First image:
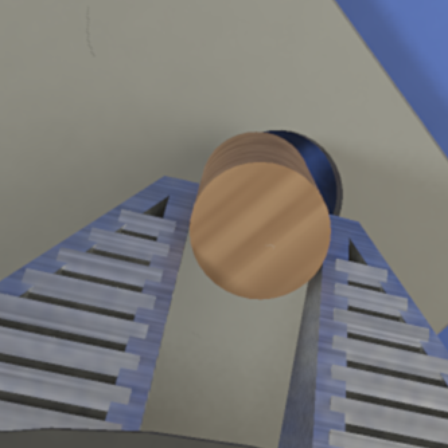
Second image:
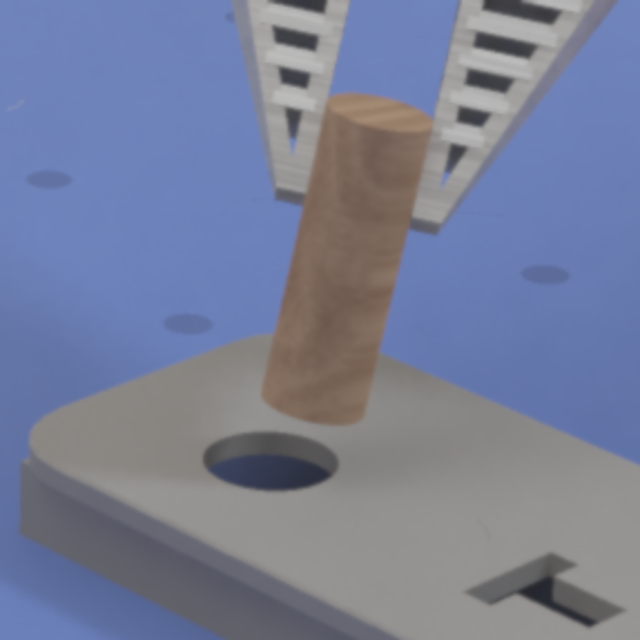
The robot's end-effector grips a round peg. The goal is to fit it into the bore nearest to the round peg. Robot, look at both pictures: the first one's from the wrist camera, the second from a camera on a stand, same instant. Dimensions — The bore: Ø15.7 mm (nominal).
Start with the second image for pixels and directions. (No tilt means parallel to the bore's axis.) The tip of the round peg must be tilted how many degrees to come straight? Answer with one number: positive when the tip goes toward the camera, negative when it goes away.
-4°
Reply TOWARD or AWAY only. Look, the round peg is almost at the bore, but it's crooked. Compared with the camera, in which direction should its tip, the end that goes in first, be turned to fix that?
AWAY
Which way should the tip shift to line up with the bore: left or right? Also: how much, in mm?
Left, 4 mm
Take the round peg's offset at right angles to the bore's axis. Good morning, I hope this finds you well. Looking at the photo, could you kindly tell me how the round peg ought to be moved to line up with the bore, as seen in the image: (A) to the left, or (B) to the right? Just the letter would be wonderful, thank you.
A
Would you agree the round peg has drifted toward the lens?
Yes
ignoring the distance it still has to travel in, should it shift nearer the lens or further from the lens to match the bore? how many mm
further from the lens, 1 mm
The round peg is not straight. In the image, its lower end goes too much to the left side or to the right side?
left
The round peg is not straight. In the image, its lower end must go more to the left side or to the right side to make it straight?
right
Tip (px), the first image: [256, 185]
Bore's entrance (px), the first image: [279, 195]
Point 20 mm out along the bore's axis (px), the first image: [317, 209]
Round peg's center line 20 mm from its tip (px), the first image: [258, 208]
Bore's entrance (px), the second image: [270, 461]
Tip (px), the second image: [312, 403]
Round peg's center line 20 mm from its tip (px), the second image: [350, 239]
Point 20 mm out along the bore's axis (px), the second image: [278, 301]
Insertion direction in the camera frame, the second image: [-0.02, 0.88, 0.48]
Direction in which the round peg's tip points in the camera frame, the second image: [-0.18, 0.89, 0.41]
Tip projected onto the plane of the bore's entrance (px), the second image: [309, 467]
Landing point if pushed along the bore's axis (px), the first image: [243, 180]
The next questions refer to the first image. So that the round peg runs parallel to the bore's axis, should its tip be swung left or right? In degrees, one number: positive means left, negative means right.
10
